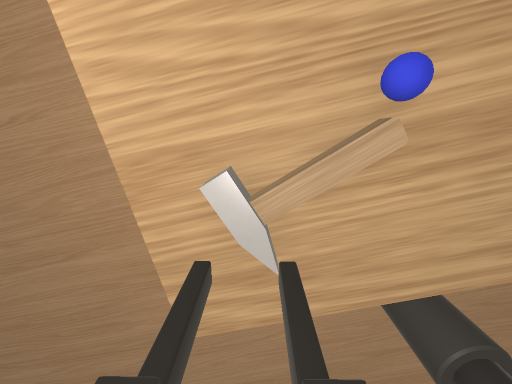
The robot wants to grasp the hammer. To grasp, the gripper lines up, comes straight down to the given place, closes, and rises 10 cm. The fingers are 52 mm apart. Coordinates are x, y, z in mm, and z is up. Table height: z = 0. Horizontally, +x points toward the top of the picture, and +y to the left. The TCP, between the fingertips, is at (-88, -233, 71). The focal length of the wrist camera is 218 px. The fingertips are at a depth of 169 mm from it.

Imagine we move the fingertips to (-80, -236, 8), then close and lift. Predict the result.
It's held firmly, and lifts cleanly.

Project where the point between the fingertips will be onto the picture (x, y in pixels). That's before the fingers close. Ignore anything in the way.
(251, 229)

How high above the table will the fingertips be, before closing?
8 mm
